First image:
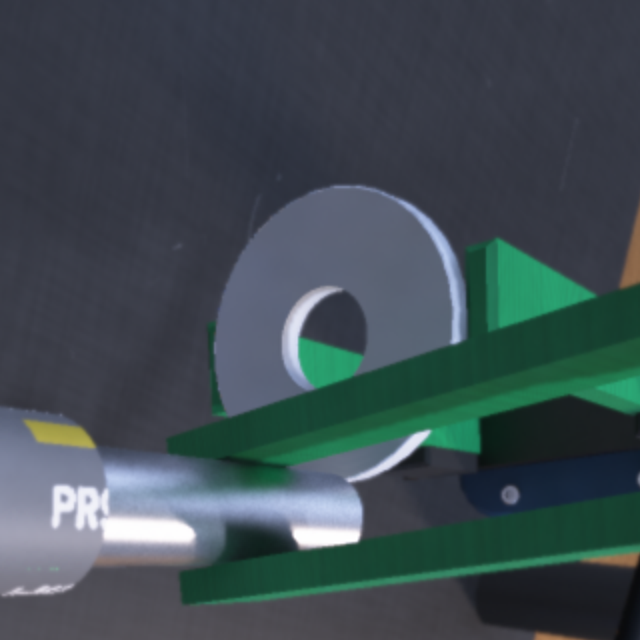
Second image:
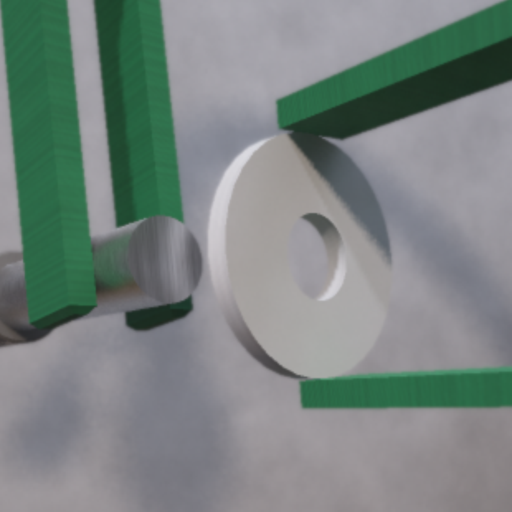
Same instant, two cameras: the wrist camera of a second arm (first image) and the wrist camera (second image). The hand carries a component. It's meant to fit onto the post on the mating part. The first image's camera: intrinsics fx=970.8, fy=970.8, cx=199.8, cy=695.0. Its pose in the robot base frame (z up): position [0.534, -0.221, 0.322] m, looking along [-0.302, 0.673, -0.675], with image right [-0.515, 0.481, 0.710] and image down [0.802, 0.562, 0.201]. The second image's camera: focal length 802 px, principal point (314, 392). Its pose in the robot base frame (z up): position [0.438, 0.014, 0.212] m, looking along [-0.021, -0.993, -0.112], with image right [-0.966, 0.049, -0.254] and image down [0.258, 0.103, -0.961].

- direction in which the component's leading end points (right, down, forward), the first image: [-0.63, 0.18, -0.76]
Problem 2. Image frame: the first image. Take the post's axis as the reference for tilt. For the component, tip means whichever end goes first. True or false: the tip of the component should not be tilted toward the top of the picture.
False
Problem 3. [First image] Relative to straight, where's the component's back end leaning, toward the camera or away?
It's leaning away from the camera.
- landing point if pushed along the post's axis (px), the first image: (317, 338)
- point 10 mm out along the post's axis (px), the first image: (355, 520)
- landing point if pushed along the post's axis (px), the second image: (293, 261)
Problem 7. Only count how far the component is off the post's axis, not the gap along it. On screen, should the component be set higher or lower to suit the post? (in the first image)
lower
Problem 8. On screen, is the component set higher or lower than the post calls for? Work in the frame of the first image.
higher
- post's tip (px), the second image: (166, 259)
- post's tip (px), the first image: (323, 518)
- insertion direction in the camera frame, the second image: [-0.68, 0.02, 0.73]
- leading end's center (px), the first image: (323, 340)
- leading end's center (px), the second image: (299, 260)
